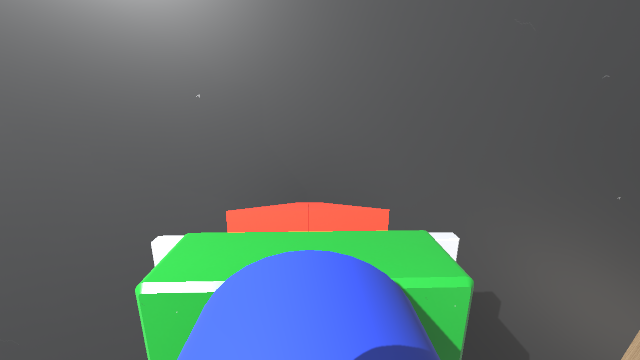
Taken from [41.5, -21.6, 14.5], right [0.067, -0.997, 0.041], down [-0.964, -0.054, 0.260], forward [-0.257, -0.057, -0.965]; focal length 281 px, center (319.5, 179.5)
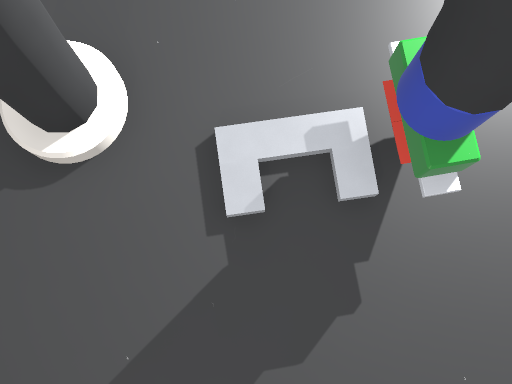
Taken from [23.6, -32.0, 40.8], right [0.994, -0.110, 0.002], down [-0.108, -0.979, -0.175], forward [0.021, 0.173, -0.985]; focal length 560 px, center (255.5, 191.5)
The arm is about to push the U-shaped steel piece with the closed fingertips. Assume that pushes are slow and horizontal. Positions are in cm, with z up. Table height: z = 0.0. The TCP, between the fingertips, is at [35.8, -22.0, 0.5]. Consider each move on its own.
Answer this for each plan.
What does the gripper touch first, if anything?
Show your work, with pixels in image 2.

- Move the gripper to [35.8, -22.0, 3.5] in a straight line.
Path of the gripper's tip: [403, 136] to [415, 124]
Height above the table: 0.5 cm to 3.5 cm
Nothing is in the way.
Answer: Nothing

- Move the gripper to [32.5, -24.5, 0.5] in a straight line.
Path of the gripper's tip: [403, 136] to [364, 174]
Height above the table: 0.5 cm to 0.5 cm
After 2.4 cm, a finger hits the U-shaped steel piece at [369, 145].
Answer: The U-shaped steel piece

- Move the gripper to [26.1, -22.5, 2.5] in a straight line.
Path of the gripper's tip: [403, 136] to [276, 150]
Height above the table: 0.5 cm to 2.5 cm
After 2.1 cm, a finger hits the U-shaped steel piece at [366, 130].
Answer: The U-shaped steel piece

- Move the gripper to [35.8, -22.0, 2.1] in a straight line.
Path of the gripper's tip: [403, 136] to [409, 130]
Height above the table: 0.5 cm to 2.1 cm
Nothing is in the way.
Answer: Nothing

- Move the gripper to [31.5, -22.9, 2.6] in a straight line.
Path of the gripper's tip: [403, 136] to [351, 147]
Height above the table: 0.5 cm to 2.6 cm
Nothing is in the way.
Answer: Nothing
